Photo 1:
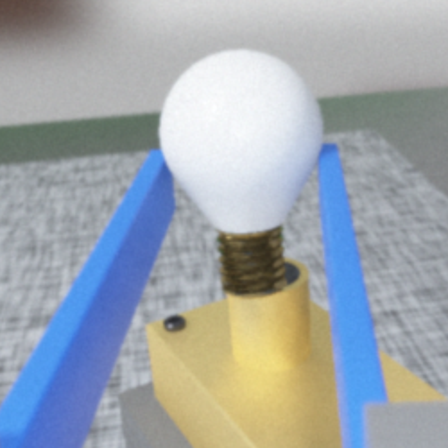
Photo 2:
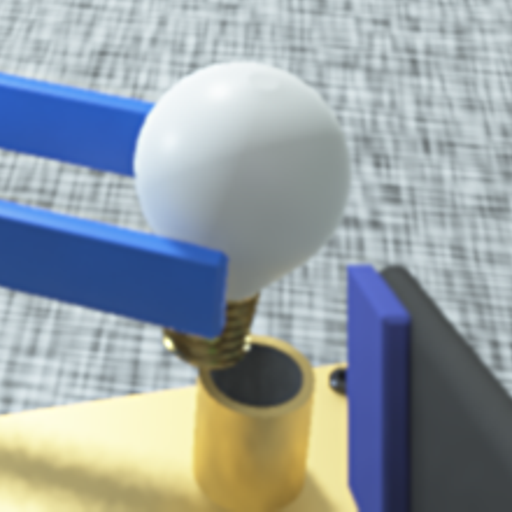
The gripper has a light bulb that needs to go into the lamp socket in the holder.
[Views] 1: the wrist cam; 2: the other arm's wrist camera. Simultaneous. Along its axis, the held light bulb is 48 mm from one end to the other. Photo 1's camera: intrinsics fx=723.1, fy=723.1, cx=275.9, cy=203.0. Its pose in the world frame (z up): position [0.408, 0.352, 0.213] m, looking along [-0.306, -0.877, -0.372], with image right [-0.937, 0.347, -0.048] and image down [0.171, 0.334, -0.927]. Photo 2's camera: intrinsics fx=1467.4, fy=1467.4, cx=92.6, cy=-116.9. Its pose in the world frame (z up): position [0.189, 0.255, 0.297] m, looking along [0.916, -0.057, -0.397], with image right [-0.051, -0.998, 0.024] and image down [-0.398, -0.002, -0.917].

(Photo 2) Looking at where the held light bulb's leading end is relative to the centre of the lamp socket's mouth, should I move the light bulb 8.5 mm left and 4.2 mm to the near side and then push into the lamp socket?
No. That move goes the wrong way. Swing the light bulb's back end 7.1 degrees left, pivoting on its bottom. Move the light bulb 8.5 mm right and 4.2 mm to the near side. Then slide it straight in.
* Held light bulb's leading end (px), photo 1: [253, 287]
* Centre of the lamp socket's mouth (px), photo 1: [267, 274]
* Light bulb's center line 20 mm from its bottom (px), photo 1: [246, 193]
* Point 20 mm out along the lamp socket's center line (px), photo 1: [262, 188]
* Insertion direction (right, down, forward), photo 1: [0.05, 0.93, 0.37]
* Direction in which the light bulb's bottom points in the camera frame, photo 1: [0.06, 0.97, 0.25]
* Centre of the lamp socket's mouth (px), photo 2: [256, 374]
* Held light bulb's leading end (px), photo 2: [203, 340]
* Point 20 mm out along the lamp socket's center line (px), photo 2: [265, 267]
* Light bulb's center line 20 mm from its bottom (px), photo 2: [227, 237]
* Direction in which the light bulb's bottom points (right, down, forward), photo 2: [-0.15, 0.90, 0.41]
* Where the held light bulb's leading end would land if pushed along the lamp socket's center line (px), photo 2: [202, 349]
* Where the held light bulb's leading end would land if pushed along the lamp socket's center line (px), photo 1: [254, 295]
